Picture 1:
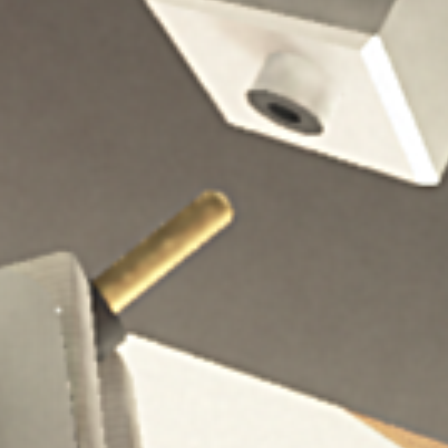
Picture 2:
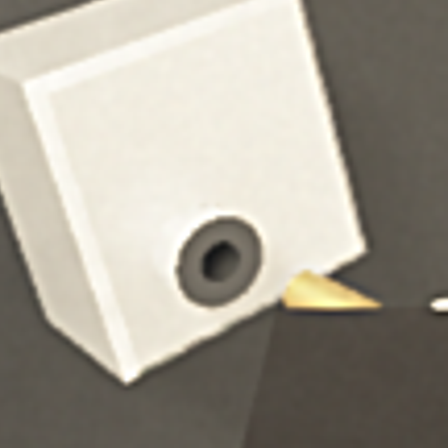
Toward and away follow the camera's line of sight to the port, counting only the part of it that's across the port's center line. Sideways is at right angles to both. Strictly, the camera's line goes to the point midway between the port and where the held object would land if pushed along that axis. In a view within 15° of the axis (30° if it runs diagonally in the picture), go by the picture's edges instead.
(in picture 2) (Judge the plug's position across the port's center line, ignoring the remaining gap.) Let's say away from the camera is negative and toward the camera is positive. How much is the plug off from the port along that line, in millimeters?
-1 mm
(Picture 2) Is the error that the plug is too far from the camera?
Yes
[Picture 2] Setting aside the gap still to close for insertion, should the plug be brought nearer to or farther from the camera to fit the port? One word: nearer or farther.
nearer
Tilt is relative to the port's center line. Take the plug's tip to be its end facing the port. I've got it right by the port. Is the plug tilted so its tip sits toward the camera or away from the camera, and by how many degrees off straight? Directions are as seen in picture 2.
Tip toward the camera, 22°
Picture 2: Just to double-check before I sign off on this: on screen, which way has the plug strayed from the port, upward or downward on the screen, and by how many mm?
Upward, 1 mm
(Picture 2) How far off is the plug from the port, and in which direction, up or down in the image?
1 mm up
